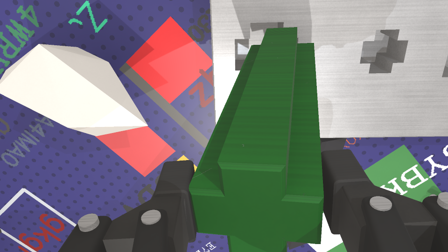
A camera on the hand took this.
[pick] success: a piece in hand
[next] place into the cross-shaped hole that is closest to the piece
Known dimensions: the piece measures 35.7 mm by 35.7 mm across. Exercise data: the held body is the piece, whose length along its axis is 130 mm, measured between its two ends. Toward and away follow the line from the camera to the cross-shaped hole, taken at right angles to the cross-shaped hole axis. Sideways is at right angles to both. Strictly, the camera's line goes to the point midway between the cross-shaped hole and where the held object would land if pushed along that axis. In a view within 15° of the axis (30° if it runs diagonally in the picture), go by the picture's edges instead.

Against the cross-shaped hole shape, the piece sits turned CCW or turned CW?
CCW

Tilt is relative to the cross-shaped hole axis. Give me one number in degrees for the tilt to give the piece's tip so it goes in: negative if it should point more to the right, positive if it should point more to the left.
+12°

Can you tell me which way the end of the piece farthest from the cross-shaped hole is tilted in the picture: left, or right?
Left

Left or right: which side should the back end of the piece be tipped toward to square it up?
Right

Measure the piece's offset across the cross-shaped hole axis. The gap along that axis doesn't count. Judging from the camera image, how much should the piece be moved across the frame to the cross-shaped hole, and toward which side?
8 mm toward the left

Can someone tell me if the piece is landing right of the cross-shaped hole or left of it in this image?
It's landing right of it.

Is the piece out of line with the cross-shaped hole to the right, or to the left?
right
